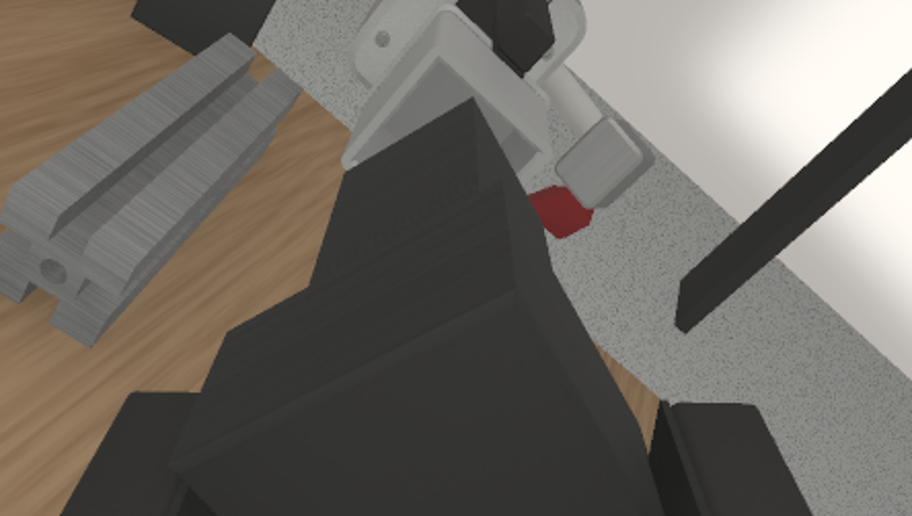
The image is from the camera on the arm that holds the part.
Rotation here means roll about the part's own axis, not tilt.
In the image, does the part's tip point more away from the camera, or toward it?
away
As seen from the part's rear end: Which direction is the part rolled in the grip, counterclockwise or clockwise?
counterclockwise
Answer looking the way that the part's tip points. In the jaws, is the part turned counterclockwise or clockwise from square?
counterclockwise
